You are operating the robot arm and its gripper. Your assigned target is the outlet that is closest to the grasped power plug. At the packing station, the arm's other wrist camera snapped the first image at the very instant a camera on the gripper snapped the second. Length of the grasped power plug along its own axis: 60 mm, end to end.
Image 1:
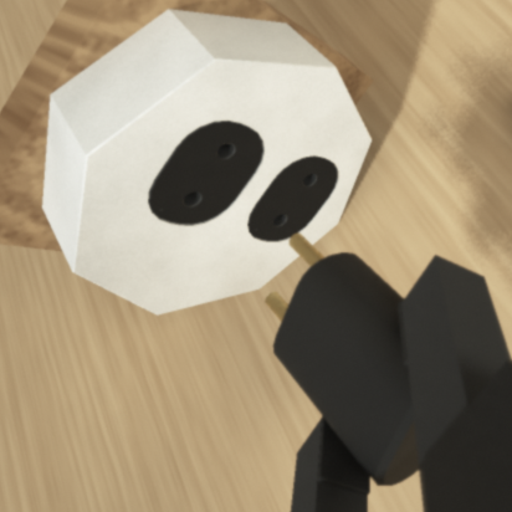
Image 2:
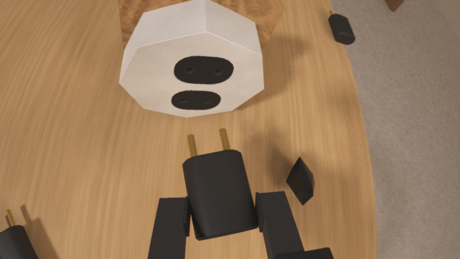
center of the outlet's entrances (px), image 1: (209, 175)
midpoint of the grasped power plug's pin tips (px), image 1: (282, 268)
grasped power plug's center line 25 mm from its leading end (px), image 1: (335, 326)
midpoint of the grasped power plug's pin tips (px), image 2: (206, 132)
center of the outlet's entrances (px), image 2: (203, 71)
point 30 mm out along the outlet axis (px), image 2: (205, 112)
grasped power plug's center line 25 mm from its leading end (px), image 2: (214, 173)
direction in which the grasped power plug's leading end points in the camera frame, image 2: [-0.22, -0.89, 0.40]
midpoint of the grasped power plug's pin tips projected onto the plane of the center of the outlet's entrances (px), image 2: (203, 73)
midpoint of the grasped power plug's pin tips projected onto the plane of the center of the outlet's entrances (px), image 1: (213, 177)
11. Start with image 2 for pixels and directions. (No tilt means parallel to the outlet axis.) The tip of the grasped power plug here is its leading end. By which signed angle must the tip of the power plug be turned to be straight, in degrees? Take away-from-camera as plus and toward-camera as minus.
-2°
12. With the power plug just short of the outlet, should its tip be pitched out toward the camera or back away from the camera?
Out toward the camera
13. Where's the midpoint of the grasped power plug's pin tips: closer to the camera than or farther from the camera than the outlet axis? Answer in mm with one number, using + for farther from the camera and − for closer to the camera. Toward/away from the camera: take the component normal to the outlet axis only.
+1.8
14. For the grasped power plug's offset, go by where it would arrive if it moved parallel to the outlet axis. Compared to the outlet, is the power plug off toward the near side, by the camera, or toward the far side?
Toward the far side, 1.8 mm.
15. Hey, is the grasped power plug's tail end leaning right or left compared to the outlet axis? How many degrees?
7° right
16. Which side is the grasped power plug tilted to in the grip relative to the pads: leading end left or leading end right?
left
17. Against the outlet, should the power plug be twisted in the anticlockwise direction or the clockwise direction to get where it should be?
clockwise
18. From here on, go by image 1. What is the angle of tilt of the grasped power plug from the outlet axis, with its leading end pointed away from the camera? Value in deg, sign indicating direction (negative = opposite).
+6
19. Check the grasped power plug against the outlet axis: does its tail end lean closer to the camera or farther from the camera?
closer
